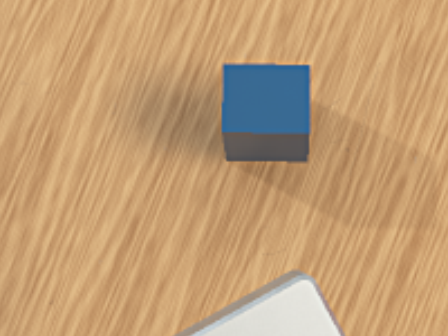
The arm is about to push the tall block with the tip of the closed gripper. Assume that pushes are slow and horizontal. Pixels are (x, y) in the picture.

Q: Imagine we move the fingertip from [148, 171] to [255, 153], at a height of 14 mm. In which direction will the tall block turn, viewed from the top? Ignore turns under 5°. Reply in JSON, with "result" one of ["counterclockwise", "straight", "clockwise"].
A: {"result": "counterclockwise"}
